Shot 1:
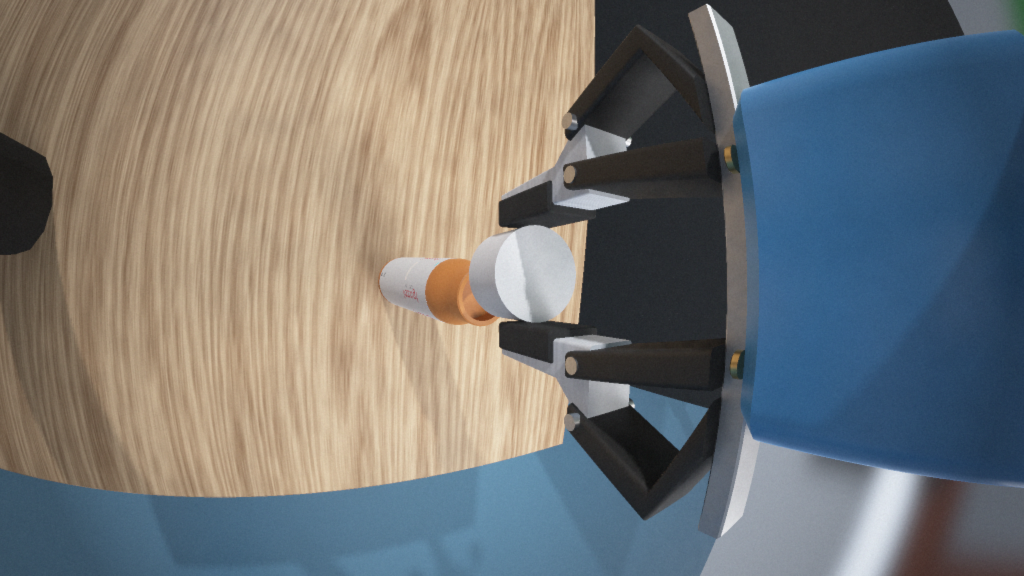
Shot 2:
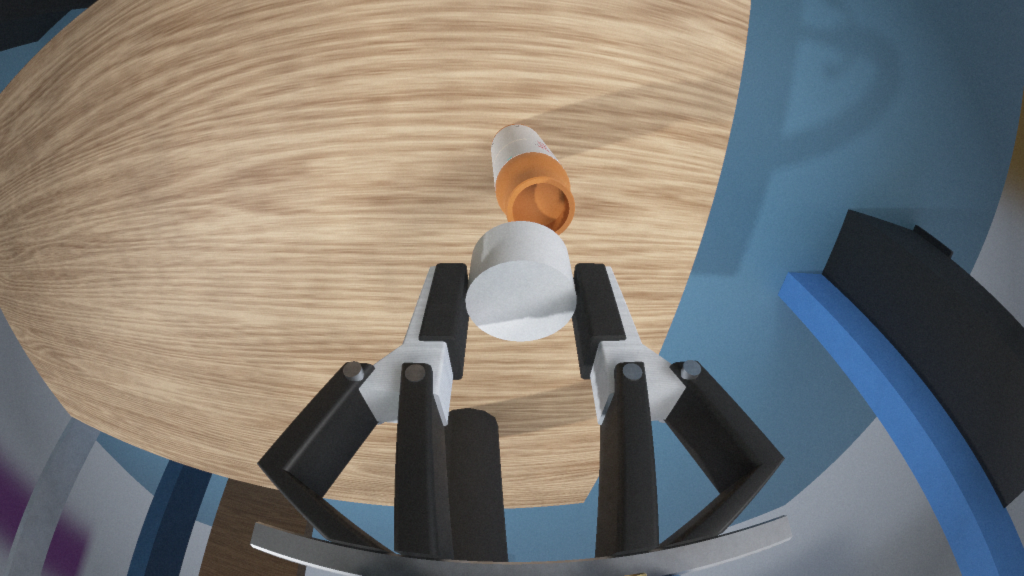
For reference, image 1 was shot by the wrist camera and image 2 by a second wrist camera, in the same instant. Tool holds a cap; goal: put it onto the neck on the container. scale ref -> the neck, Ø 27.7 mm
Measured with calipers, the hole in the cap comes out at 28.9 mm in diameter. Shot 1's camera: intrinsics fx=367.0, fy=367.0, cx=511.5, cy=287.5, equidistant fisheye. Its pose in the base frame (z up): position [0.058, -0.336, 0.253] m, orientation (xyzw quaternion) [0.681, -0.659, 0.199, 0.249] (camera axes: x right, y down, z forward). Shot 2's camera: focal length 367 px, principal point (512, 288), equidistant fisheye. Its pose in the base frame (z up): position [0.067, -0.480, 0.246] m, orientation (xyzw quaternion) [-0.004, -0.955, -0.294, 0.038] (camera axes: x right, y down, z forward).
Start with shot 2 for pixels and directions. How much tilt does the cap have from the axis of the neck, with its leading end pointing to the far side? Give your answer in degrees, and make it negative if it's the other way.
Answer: -6
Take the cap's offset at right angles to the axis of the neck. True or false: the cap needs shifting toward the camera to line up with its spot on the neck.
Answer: True
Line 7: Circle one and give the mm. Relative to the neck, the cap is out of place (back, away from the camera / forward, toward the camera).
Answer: Back, away from the camera, 4.2 mm
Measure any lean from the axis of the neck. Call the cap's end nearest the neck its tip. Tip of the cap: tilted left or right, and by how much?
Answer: Right by 6°
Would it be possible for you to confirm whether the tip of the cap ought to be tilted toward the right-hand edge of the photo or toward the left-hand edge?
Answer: It ought to be tilted toward the left-hand edge.
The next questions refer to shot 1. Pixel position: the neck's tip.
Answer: (484, 296)
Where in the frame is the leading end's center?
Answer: (507, 275)
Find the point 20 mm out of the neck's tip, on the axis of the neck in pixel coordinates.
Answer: (510, 301)
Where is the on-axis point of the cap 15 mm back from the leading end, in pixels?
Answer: (529, 274)
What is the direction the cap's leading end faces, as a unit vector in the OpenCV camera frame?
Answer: [-0.50, 0.00, 0.87]
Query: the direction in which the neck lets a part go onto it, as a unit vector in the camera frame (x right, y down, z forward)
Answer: [-0.60, -0.08, 0.80]
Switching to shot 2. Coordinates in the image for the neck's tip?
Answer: (541, 210)
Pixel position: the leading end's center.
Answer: (520, 262)
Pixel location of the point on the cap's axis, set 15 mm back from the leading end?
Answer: (520, 292)
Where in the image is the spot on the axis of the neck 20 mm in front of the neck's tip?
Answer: (549, 232)
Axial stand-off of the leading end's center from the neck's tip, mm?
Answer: 27.4 mm
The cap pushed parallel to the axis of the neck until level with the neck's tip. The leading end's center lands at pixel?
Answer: (513, 227)
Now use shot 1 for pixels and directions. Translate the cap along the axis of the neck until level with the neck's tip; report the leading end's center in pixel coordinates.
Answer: (471, 272)
